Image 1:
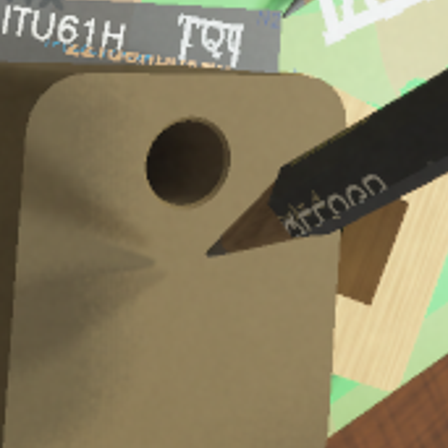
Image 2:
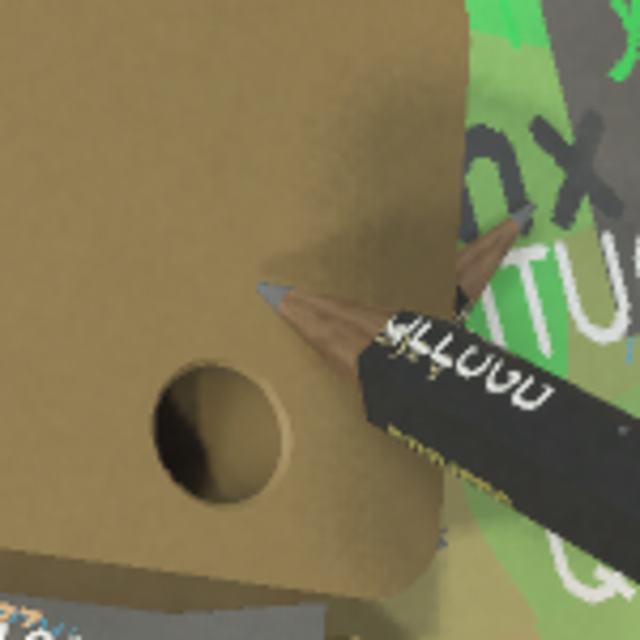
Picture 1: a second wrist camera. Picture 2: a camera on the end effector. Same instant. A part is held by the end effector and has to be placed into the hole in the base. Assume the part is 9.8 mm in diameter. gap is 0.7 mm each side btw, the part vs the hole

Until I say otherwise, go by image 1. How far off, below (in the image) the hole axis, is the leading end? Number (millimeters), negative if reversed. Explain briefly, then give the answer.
Leading end at (209, 253), hole at (188, 163)
Gap along the axis ≈ 5.4 mm
Pushed straight in, it lands at (187, 247)
Its miss has a component of 83.3 px down in the image
Scale that way ≈ 7.89 px/mm
Offset = 83.3 / 7.89 = 10.6 mm
So: 10.6
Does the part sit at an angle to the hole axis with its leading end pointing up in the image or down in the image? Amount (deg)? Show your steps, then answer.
Leading end at (209, 253)
30 mm back along its center line: (339, 181)
If it were straight, that would be at (351, 290)
The difference has a component of 103.4 px up in the image
At about 9.04 px/mm, that's 103.4 / 9.04 = 11.4 mm
Its back end leans asin(11.4 / 30) = 22° that way, so its leading end points down in the image
So: Down, 22 degrees
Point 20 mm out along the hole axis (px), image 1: (275, 178)
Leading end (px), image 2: (261, 287)
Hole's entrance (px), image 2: (223, 434)
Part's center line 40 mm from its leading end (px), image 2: (549, 448)
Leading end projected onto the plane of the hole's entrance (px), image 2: (224, 296)
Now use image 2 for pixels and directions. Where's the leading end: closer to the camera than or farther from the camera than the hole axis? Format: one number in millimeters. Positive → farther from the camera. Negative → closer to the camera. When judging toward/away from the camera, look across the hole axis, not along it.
3.6
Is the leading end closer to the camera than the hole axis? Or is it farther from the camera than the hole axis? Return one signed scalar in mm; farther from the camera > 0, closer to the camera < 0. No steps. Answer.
3.6
